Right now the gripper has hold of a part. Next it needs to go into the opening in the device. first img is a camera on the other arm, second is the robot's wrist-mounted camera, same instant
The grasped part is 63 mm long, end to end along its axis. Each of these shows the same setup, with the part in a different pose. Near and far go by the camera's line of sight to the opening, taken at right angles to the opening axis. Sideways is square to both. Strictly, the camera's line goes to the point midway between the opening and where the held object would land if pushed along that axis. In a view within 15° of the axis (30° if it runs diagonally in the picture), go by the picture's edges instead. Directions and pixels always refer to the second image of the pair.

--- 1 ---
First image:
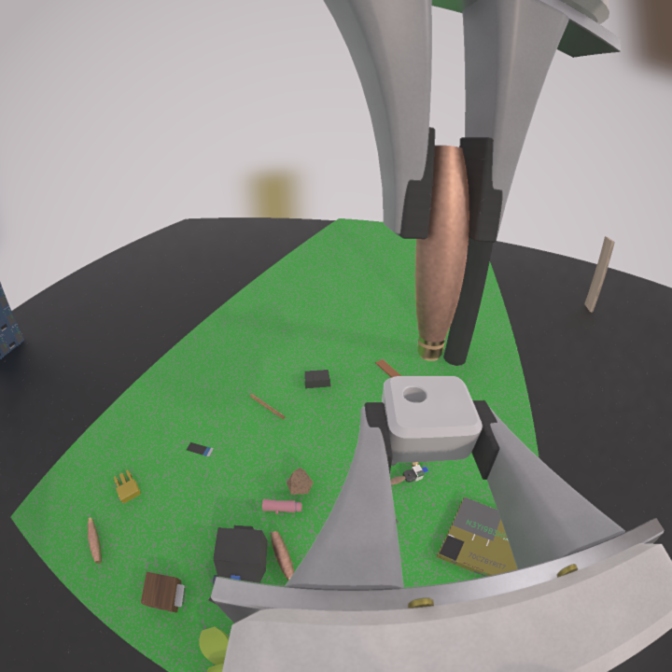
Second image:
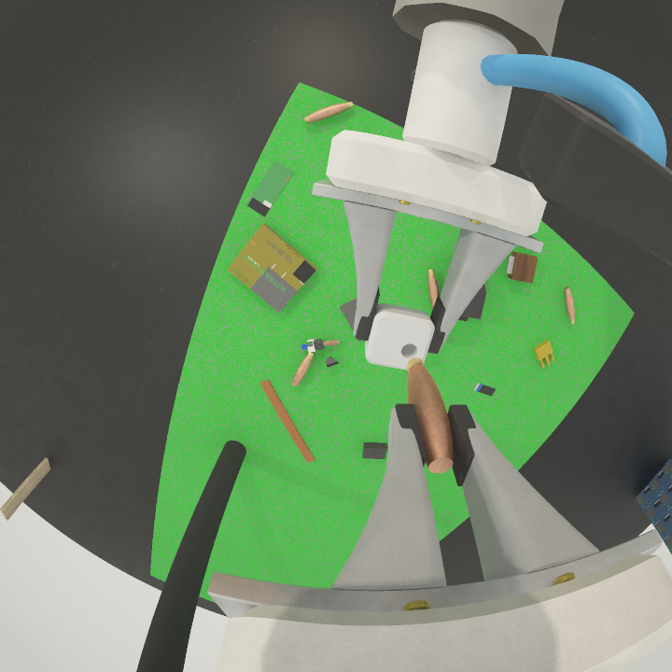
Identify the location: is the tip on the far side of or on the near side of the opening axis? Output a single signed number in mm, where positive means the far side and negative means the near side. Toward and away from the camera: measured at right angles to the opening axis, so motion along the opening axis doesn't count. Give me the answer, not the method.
-3.6
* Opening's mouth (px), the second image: (409, 351)
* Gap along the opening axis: 19.6 mm

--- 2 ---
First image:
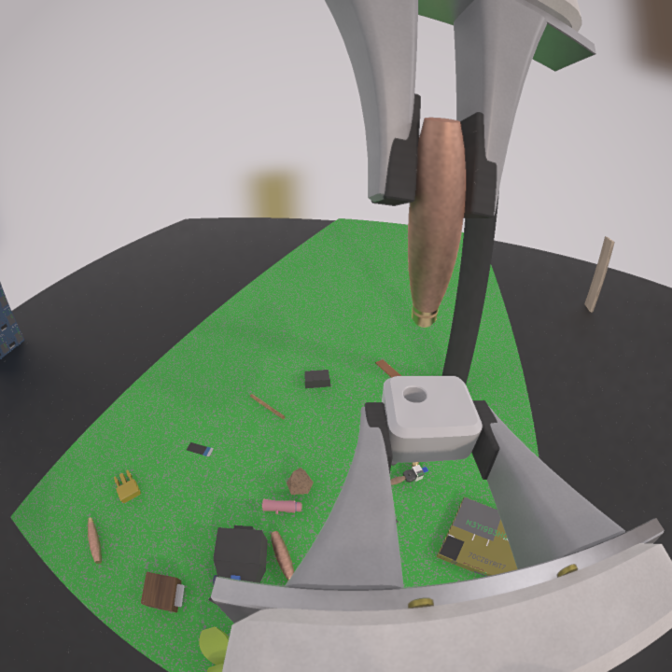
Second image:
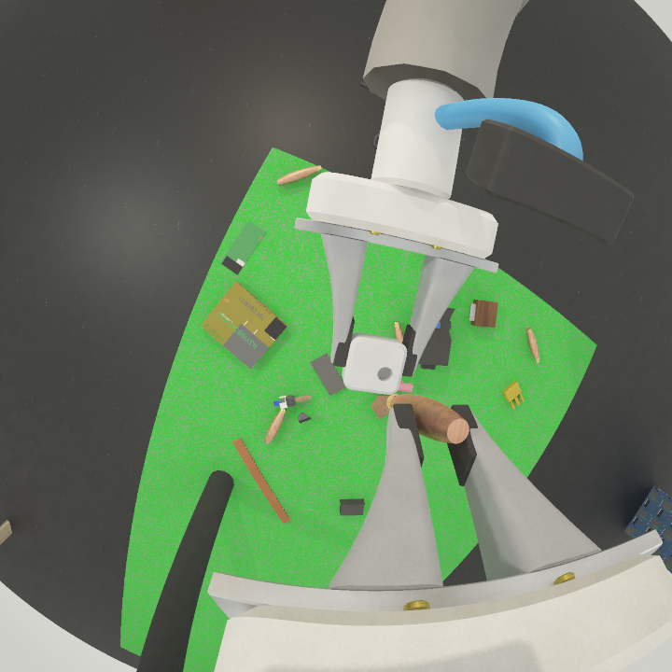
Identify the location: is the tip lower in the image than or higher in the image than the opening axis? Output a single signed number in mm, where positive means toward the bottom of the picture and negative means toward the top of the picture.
5.5
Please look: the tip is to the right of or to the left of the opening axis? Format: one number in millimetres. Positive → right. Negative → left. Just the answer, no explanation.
-1.0
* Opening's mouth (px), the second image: (385, 374)
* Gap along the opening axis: 27.5 mm

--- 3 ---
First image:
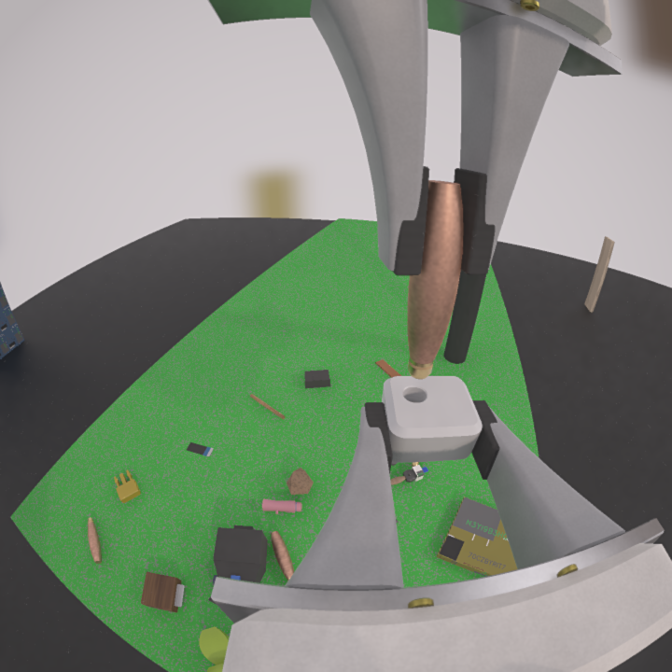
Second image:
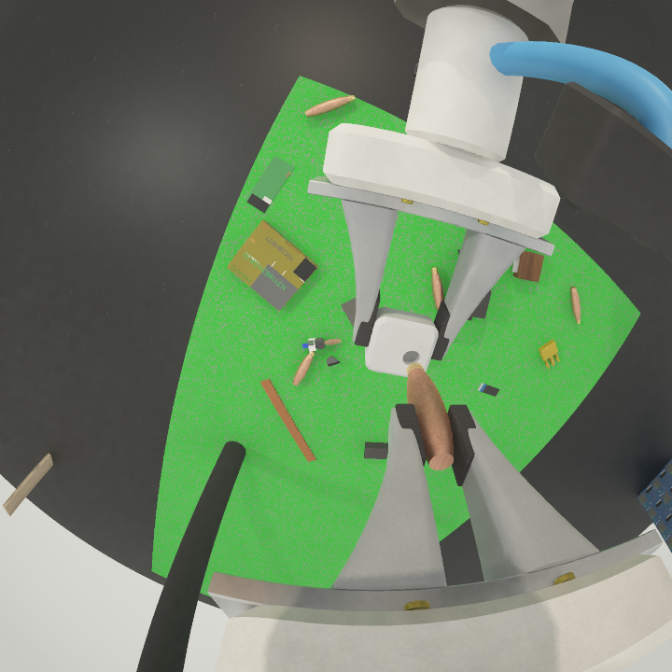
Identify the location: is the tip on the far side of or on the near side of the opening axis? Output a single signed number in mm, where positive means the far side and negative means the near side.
0.0
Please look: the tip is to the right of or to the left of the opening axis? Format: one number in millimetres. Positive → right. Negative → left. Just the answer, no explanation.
0.1
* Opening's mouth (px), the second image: (411, 358)
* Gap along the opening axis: 9.7 mm

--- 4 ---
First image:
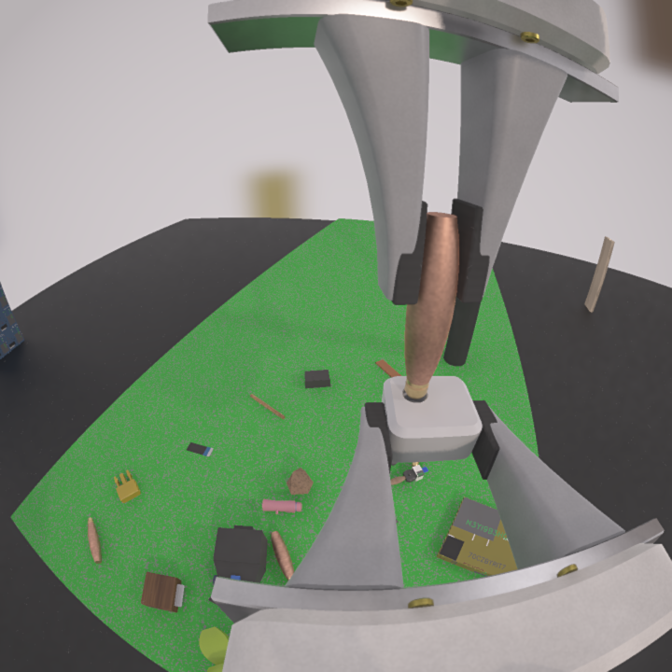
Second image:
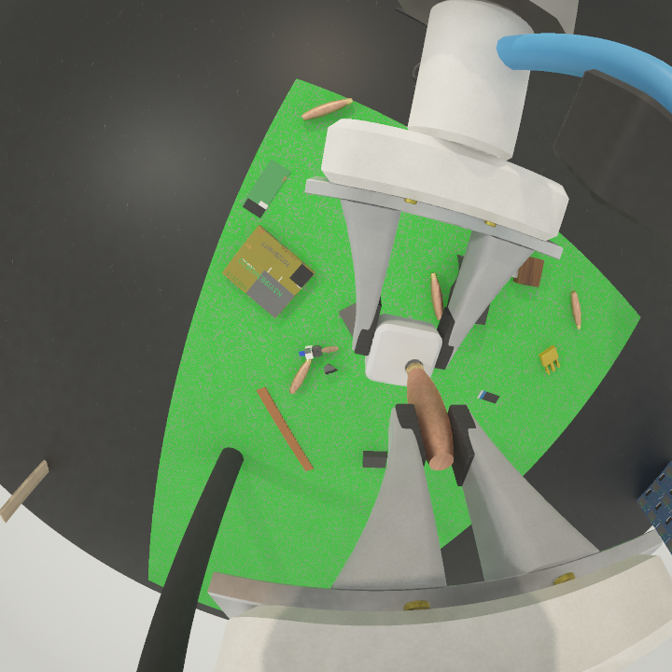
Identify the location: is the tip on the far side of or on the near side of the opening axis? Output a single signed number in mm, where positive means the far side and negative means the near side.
0.0
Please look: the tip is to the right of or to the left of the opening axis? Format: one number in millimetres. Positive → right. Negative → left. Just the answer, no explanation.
0.0
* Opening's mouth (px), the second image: (414, 367)
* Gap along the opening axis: 0.5 mm

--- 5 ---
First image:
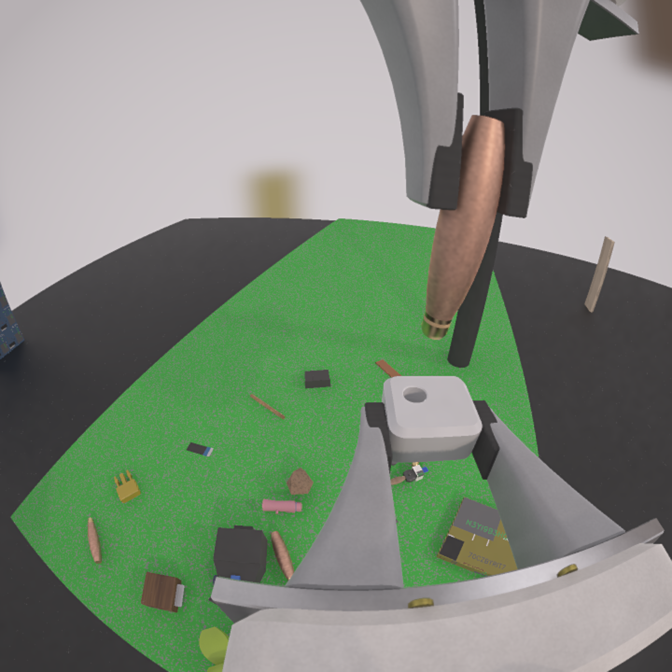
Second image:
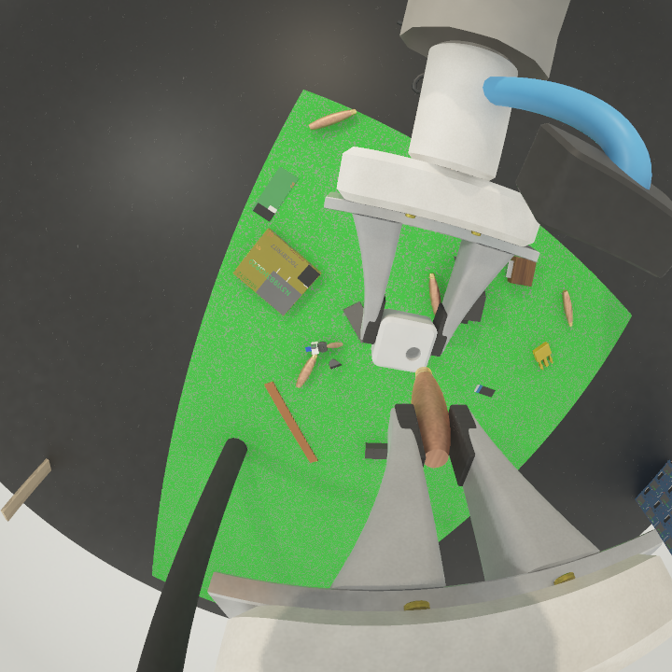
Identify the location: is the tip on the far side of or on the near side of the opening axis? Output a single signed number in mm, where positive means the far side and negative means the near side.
-4.1
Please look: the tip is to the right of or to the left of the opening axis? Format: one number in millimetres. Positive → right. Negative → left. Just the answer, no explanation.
1.8
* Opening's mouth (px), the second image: (413, 354)
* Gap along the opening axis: 28.5 mm
